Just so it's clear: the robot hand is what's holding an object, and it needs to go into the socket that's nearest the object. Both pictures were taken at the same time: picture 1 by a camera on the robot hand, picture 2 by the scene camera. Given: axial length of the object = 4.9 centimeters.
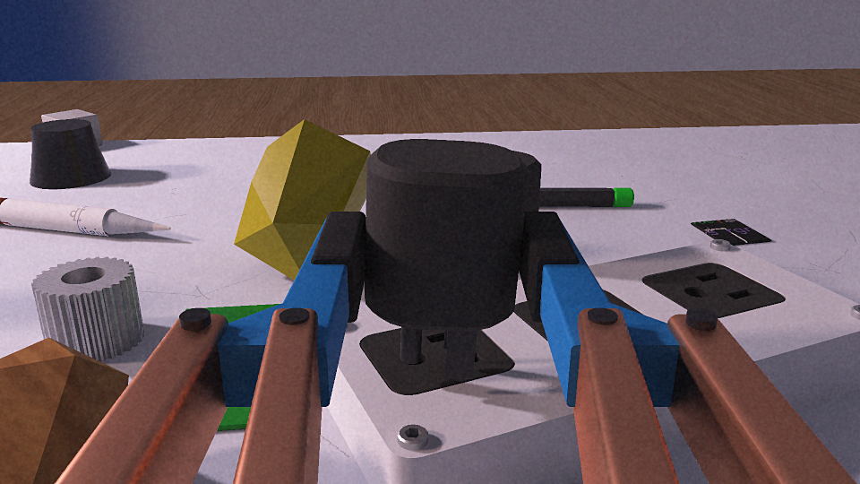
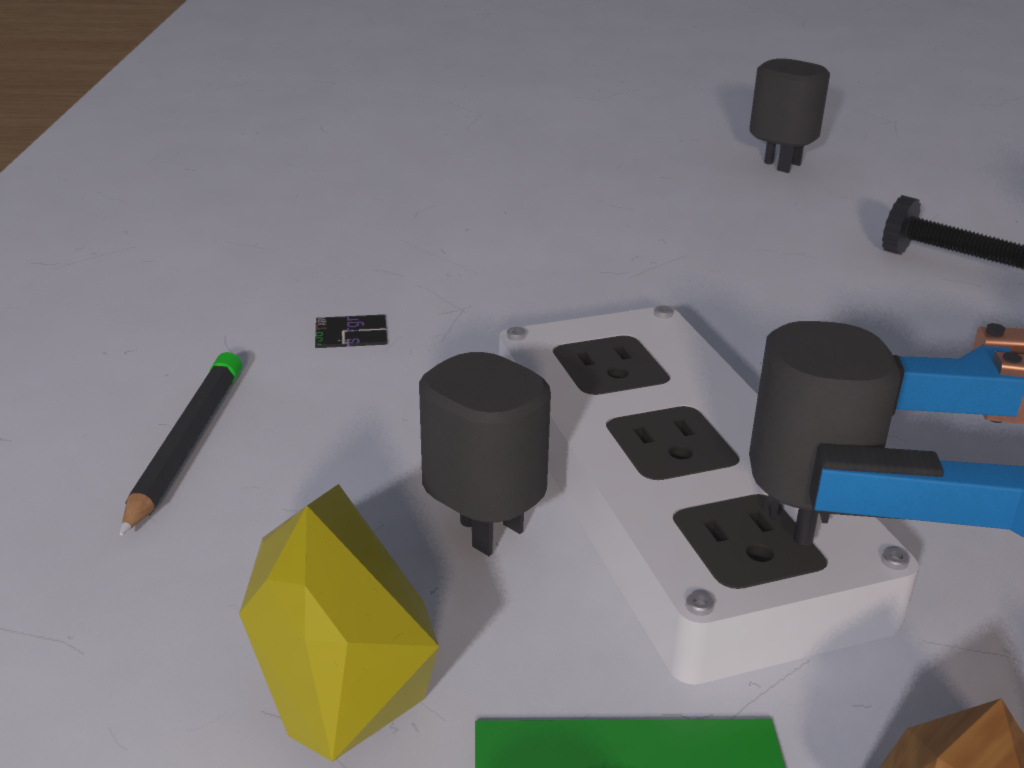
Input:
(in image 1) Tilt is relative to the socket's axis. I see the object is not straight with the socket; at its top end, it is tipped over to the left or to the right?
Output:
It is tipped to the right.

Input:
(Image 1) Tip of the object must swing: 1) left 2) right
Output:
2

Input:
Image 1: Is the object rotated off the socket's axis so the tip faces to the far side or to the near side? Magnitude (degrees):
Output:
0°

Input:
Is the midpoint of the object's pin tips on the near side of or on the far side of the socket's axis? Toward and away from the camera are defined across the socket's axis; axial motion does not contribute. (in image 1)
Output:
Near side

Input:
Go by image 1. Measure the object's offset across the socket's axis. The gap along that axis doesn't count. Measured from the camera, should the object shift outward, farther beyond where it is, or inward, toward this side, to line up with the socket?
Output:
Outward

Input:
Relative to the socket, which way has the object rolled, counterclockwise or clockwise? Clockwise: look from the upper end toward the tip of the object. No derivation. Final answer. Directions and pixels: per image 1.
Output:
Clockwise

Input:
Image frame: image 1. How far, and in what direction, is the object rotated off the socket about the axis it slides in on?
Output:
24 degrees clockwise
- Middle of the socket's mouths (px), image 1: (435, 352)
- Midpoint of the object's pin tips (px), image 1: (435, 361)
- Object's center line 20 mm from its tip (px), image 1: (440, 283)
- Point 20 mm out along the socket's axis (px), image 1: (435, 279)
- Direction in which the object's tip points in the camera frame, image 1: [-0.05, 0.92, 0.38]
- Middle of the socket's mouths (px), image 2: (748, 537)
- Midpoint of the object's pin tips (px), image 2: (799, 526)
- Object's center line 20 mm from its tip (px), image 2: (812, 458)
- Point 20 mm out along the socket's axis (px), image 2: (759, 473)
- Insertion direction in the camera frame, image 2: [-0.02, 0.85, 0.53]
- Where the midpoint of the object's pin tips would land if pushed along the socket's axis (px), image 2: (796, 541)
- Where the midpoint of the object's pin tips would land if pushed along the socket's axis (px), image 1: (435, 378)
